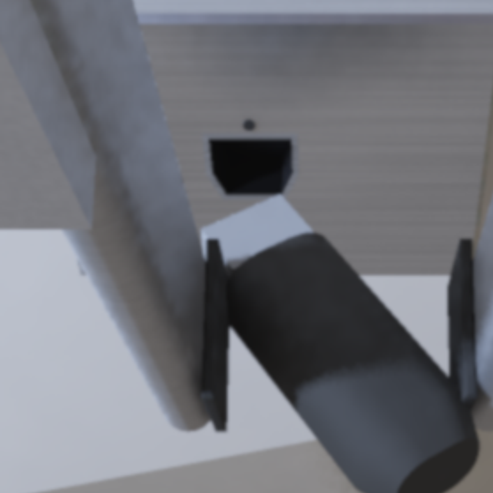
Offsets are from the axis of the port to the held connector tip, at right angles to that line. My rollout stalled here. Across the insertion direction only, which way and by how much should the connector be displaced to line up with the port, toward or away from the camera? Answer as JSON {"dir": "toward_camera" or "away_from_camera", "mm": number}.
{"dir": "away_from_camera", "mm": 7.4}

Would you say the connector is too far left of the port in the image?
Yes

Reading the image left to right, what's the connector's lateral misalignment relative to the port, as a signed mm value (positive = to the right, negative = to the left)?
-0.8 mm

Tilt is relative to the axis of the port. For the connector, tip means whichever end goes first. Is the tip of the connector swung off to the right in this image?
No.

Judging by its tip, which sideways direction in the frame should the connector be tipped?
Right

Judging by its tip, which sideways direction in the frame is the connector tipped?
Left
